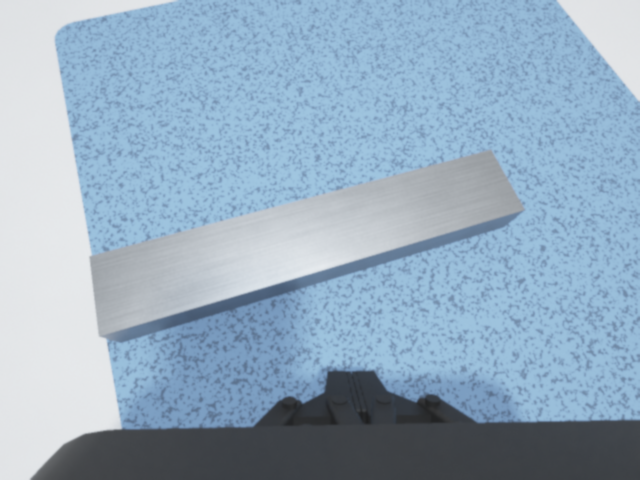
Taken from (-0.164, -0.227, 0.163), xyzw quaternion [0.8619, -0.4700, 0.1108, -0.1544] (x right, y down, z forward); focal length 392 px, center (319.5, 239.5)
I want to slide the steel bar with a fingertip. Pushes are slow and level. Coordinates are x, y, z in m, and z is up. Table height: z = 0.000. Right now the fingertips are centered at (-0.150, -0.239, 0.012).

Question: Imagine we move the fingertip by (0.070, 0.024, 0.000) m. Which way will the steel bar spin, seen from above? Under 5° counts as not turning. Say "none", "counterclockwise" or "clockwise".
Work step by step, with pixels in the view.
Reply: The push goes from (350, 382) to (386, 206).
In the view, it goes mostly up.
The center of mass is at (317, 240).
The push's line passes right of the center of mass.
Pushing up, right of the center of mass, turns it counterclockwise.
Answer: counterclockwise

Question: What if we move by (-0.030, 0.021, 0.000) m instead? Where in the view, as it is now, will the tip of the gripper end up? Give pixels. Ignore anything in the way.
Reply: (255, 424)
